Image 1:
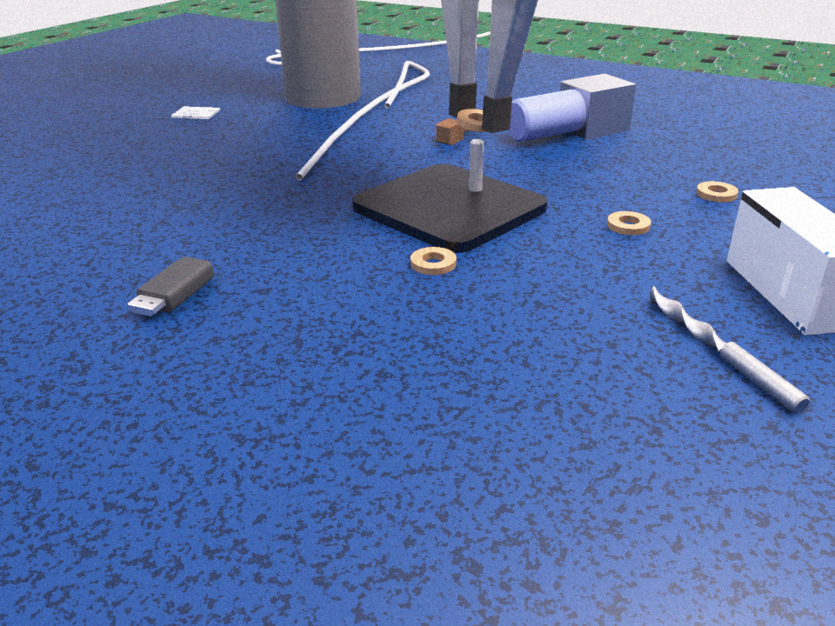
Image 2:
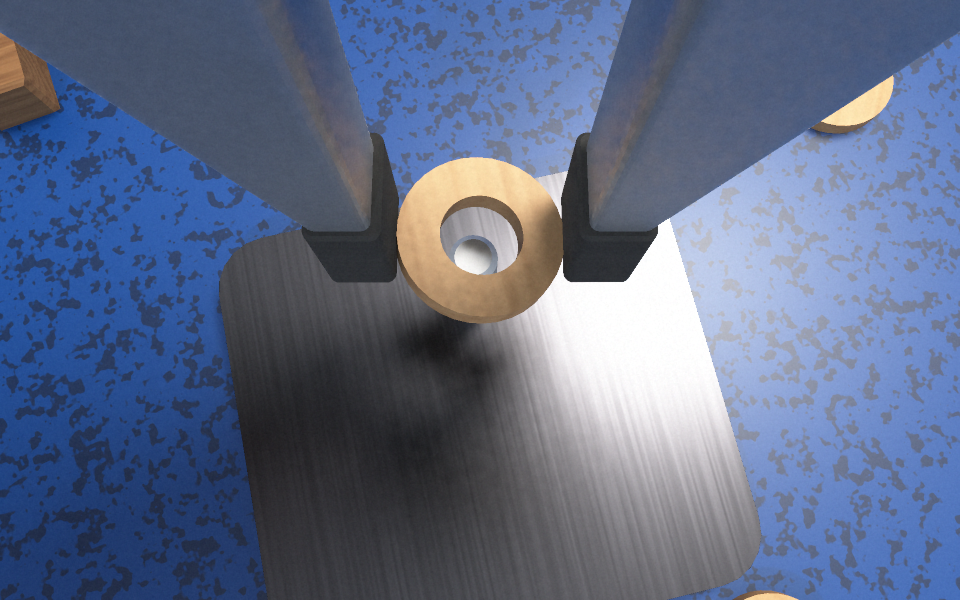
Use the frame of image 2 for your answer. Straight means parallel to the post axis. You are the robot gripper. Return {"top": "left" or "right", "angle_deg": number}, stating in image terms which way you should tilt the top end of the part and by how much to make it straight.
{"top": "left", "angle_deg": 8}
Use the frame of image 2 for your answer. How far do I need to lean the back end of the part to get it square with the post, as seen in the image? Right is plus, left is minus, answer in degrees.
-8°
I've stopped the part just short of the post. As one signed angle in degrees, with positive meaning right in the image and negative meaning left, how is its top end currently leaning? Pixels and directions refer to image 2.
8°
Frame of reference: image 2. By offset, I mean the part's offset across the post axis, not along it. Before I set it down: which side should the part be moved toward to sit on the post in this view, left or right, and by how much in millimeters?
Left, 1 millimeter
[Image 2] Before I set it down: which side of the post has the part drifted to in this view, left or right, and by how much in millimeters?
Right, 1 millimeter
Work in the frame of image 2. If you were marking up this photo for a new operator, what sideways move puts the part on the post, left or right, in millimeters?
Left, 1 mm
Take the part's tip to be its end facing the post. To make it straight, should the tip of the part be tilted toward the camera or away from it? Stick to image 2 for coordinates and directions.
The tip should be tilted 3° away from the camera.
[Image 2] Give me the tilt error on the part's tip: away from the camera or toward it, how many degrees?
Toward the camera, 3°
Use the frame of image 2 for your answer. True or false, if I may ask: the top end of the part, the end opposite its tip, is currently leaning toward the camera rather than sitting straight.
False
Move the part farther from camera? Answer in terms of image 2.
Yes
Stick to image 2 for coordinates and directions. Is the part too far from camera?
No
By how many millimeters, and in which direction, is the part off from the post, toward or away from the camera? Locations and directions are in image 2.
1 mm toward the camera
